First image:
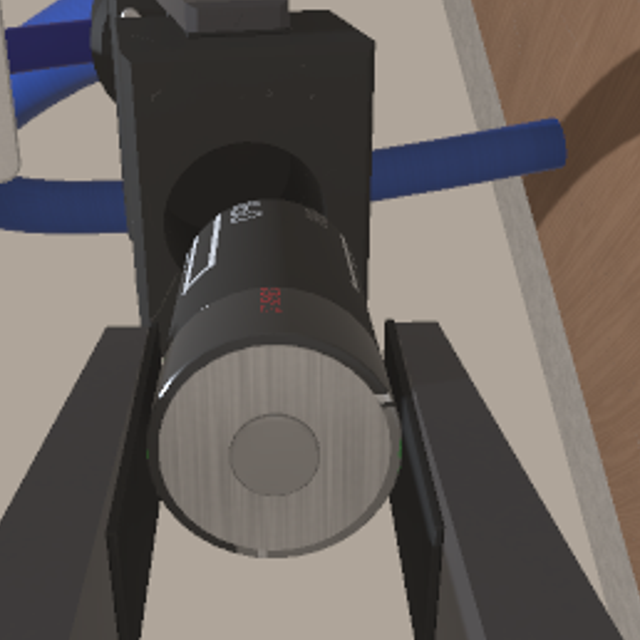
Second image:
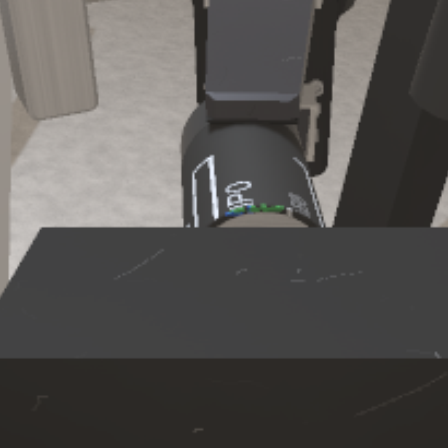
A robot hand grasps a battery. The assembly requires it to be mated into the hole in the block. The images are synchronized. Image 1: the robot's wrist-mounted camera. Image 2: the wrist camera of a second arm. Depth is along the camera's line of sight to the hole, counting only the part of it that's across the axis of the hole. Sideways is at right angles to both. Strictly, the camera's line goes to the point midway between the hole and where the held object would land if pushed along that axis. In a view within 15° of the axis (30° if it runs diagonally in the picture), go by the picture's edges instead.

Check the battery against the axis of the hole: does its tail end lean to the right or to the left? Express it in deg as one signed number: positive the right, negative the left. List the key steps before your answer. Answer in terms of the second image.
Tip at (260, 271)
50 mm back along its center line: (239, 145)
If it were straight, that would be at (257, 179)
The difference has a component of 16.8 px to the left
At about 4.5 px/mm, that's 16.8 / 4.5 = 3.7 mm
Its tail end leans asin(3.7 / 50) = 4° that way, so its tip points to the right
Final answer: -4
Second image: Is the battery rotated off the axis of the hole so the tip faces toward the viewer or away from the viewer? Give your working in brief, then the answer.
Tip at (260, 271)
50 mm back along its center line: (239, 145)
If it were straight, that would be at (257, 179)
The difference has a component of 35.4 px toward the viewer
At about 4.36 px/mm, that's 35.4 / 4.36 = 8.1 mm
Its tail end leans asin(8.1 / 50) = 9° that way, so its tip points away from the viewer
Final answer: away
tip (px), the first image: (270, 282)
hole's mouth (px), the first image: (246, 221)
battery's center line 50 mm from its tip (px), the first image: (274, 452)
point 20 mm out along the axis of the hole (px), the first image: (265, 266)
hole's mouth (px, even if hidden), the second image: (261, 346)
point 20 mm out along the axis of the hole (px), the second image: (260, 287)
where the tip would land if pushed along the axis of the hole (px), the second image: (262, 345)
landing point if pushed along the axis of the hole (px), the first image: (244, 222)
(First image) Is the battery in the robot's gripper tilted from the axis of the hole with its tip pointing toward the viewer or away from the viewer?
away
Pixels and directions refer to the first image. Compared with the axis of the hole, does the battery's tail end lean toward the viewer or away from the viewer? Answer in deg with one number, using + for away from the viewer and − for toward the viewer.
-7
